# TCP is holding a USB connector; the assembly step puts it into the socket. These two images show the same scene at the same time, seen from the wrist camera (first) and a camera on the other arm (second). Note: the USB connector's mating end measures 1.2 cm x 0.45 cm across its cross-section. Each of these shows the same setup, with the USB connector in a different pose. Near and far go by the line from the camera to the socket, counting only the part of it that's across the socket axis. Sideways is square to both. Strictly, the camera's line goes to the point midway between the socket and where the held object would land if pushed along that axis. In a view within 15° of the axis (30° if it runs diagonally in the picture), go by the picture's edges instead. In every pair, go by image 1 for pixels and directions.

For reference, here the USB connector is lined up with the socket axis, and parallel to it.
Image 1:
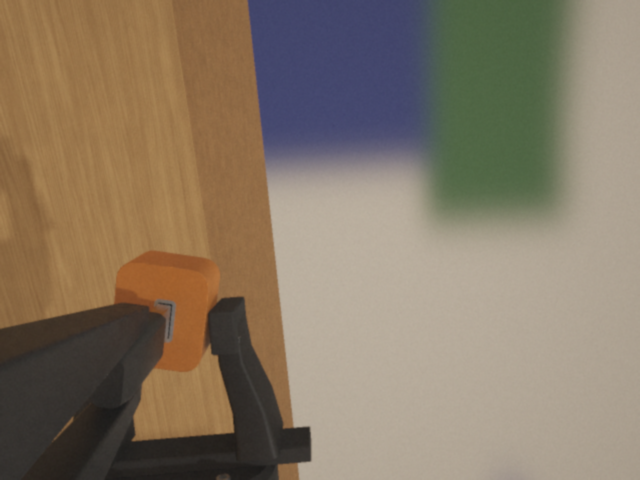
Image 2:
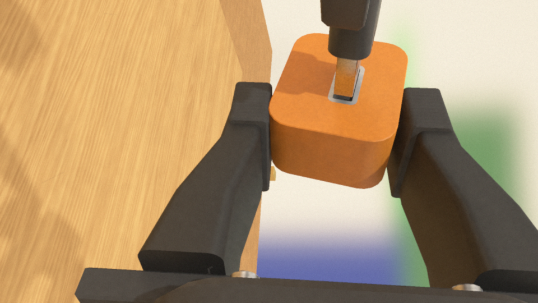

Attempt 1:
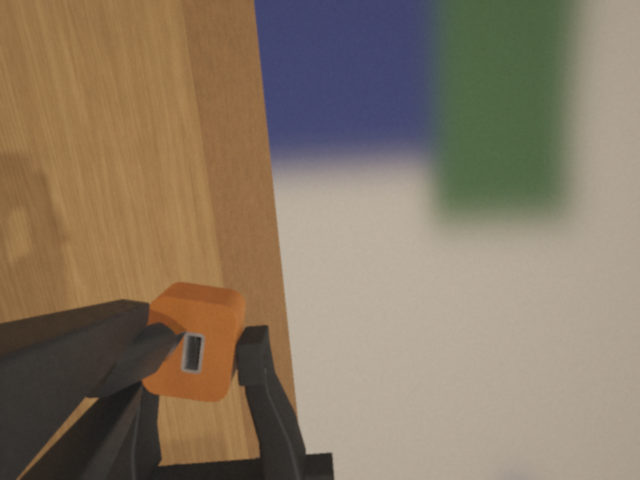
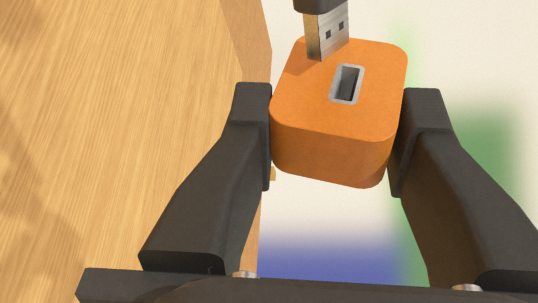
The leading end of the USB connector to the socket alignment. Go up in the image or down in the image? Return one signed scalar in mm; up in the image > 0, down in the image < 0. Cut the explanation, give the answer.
-6.1
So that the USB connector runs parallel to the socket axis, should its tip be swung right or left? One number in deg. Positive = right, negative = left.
-8
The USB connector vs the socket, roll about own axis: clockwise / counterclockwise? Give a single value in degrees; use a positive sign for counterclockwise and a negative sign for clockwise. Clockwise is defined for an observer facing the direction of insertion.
-24
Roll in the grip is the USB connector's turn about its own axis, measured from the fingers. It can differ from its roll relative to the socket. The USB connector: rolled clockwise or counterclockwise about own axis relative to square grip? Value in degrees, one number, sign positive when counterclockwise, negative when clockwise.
-23
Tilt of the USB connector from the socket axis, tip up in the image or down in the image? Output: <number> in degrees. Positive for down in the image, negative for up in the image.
+12
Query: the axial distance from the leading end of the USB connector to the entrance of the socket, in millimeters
4.7 mm

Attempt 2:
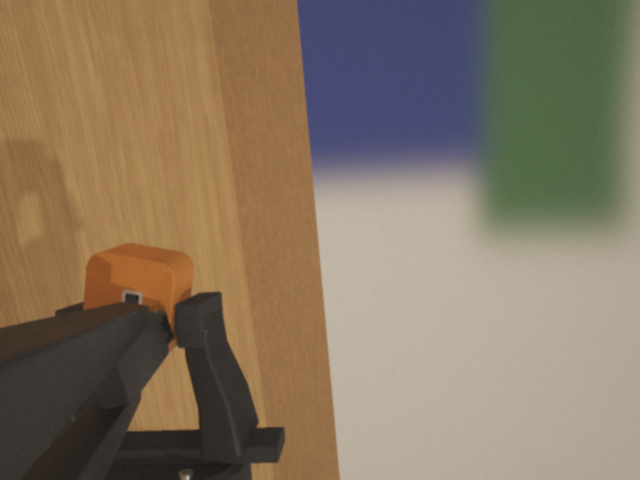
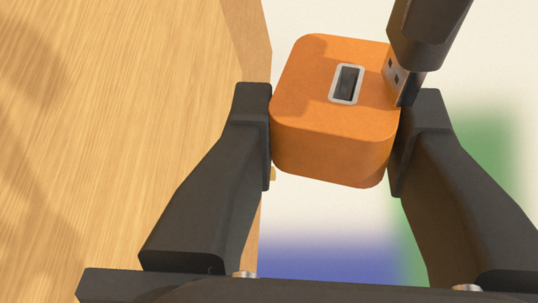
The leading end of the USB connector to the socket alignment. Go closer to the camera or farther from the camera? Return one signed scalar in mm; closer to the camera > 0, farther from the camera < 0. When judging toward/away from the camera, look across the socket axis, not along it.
-7.6
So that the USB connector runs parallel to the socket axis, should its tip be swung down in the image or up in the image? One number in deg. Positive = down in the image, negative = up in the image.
+4
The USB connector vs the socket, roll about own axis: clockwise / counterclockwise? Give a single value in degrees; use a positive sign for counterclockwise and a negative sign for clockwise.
+23
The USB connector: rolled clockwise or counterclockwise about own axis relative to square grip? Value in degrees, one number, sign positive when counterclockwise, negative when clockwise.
+23
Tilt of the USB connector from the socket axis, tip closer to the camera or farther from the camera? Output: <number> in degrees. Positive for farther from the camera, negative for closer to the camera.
+4
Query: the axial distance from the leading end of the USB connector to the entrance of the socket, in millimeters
1.6 mm

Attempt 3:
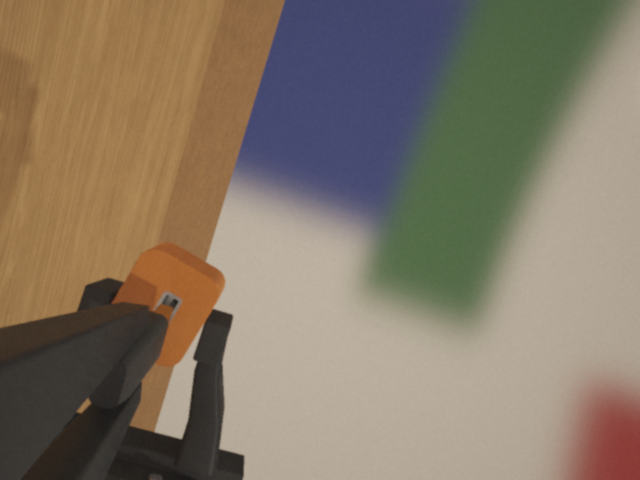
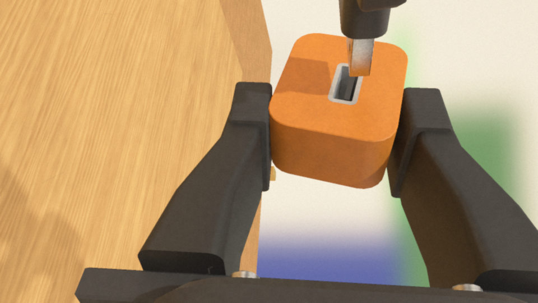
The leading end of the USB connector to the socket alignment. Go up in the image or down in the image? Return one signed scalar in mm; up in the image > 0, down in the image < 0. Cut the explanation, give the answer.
+1.0
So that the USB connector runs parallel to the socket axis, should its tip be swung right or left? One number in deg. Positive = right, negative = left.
-4
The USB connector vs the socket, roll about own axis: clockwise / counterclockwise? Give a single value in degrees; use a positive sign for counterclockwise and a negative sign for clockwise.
+14
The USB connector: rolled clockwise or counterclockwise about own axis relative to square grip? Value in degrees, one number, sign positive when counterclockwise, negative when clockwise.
-9
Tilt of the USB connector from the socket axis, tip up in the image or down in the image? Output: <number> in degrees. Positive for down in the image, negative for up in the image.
-4
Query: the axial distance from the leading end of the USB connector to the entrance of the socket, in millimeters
8.1 mm
